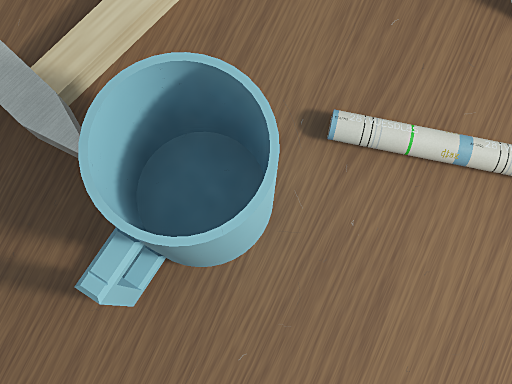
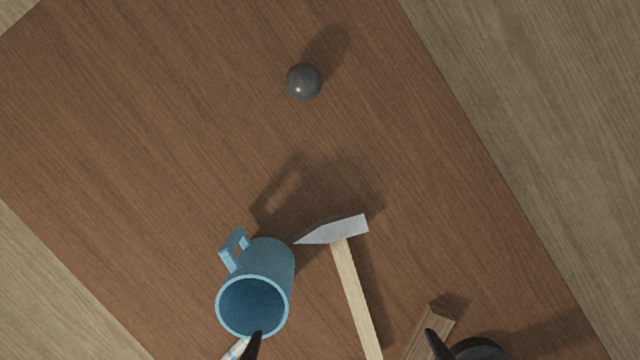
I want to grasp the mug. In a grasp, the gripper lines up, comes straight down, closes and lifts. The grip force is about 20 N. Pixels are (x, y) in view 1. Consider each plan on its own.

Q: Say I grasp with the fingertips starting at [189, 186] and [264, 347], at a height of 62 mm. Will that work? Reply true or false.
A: true

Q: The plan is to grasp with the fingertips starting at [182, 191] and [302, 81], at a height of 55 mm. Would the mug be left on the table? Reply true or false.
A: false

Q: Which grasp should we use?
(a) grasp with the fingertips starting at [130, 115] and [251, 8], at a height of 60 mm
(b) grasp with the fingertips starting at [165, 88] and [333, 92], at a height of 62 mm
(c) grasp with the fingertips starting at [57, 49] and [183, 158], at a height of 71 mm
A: (c)

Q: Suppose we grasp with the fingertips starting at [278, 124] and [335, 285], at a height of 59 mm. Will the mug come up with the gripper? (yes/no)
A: no

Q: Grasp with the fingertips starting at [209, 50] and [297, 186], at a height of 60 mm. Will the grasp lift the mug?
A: No

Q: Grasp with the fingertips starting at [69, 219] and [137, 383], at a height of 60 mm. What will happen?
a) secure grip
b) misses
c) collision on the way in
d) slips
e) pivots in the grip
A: d

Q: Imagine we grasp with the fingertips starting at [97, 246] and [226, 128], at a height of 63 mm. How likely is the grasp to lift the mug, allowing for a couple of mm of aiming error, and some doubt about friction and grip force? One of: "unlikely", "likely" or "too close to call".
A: likely
